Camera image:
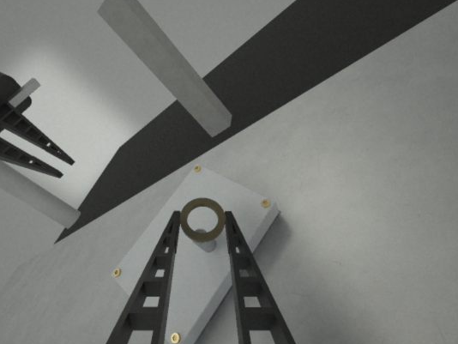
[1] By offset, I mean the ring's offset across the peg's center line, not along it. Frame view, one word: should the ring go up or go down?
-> down
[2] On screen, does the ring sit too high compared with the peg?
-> Yes
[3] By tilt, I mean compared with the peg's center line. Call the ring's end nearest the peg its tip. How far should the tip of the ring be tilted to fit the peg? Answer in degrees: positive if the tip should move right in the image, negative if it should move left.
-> +21°
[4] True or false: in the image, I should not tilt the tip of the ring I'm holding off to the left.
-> True
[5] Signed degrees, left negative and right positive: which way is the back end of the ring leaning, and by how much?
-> +21°
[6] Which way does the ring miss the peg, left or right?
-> right
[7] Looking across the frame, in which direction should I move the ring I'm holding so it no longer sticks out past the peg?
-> To the left.
